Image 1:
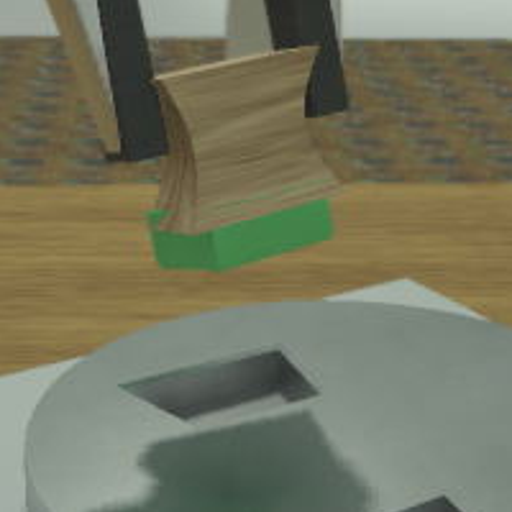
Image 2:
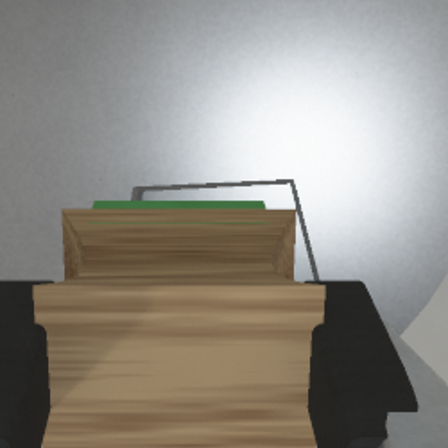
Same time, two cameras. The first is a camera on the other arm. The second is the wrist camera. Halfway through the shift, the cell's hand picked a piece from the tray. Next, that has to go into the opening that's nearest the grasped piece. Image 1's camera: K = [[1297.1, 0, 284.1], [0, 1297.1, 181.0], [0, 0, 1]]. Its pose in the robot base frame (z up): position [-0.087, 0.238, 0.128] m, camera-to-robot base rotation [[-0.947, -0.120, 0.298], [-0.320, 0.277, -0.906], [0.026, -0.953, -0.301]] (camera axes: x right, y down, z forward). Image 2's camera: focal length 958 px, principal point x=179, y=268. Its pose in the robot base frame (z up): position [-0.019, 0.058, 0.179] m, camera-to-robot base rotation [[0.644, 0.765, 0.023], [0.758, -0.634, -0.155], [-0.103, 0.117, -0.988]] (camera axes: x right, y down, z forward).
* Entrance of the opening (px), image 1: x=232, y=386
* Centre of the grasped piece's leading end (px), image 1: x=255, y=251
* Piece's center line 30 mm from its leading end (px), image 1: x=221, y=81
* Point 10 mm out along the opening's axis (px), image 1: x=233, y=334
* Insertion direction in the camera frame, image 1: [-0.03, 0.95, 0.30]
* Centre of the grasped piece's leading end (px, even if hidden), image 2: x=179, y=258
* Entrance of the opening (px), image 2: x=216, y=249
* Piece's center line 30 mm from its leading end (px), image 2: x=179, y=356
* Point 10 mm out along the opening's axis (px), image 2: x=211, y=256
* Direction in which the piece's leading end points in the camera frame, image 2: [0.00, -0.37, 0.93]
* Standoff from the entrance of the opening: 0.026 m
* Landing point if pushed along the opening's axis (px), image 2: x=195, y=241
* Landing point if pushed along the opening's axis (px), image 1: x=252, y=384
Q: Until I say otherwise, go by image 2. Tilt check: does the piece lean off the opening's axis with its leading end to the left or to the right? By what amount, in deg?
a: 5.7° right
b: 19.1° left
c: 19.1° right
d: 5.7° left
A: d
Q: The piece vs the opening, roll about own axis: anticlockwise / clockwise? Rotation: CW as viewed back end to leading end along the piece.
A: Clockwise
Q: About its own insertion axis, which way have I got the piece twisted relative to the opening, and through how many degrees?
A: Clockwise, through 3.8 degrees.
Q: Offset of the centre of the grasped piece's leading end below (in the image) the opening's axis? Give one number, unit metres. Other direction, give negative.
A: -0.001
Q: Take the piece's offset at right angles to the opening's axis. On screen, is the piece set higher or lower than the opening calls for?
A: higher
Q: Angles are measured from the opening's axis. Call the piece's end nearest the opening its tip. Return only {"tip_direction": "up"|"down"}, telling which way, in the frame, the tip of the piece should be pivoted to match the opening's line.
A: {"tip_direction": "down"}
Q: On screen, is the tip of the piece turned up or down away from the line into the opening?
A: up
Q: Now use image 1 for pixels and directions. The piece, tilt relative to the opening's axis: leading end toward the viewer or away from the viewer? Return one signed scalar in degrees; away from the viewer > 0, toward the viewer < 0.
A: -10.0
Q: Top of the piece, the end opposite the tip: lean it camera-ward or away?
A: Camera-ward
